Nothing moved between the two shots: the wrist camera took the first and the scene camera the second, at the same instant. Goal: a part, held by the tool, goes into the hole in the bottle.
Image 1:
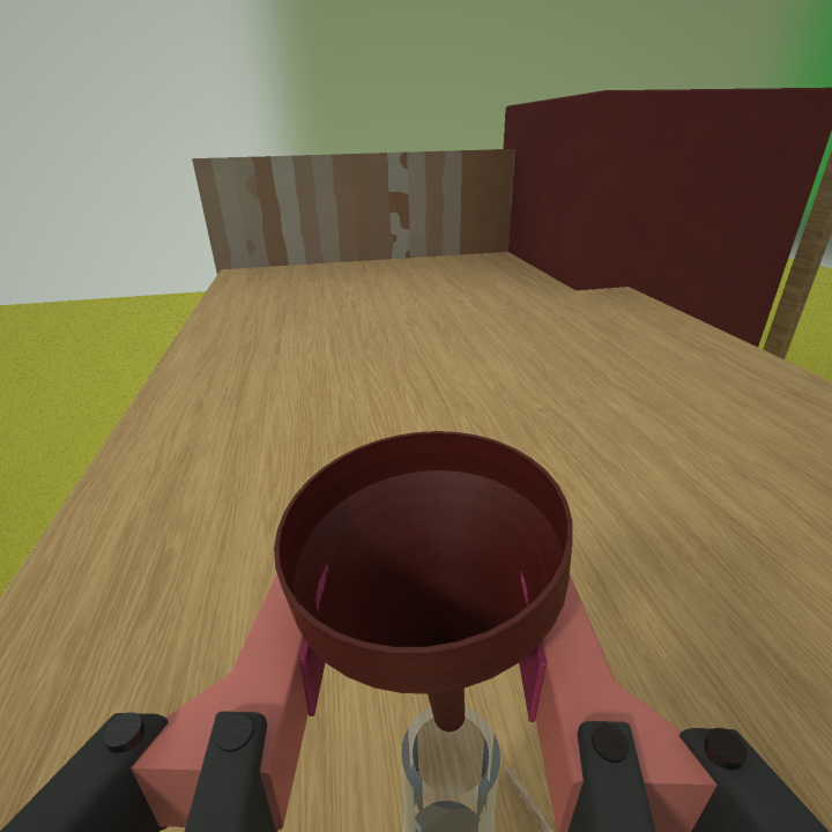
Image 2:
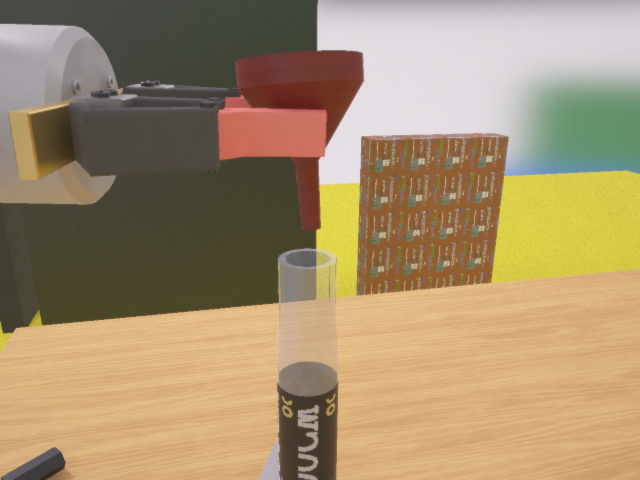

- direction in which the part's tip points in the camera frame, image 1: [0.11, 0.82, 0.56]
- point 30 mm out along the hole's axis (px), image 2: (307, 189)
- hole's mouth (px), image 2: (307, 258)

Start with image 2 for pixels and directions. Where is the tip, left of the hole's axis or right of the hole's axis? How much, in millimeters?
right, 2 mm

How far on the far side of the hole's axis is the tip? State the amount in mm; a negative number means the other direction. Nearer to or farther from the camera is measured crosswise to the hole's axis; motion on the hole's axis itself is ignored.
0
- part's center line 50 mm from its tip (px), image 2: (302, 104)
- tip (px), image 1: (449, 714)
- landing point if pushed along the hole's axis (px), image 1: (448, 744)

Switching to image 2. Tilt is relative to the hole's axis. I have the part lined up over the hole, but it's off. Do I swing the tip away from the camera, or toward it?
Away from the camera.

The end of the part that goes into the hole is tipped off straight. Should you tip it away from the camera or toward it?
away
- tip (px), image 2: (311, 228)
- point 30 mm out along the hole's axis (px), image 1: (452, 679)
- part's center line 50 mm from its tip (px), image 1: (430, 581)
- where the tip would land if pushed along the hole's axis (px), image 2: (311, 258)
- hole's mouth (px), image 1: (450, 751)

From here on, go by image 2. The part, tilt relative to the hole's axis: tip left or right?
right

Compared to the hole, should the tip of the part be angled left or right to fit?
Left.
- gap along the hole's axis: 13 mm
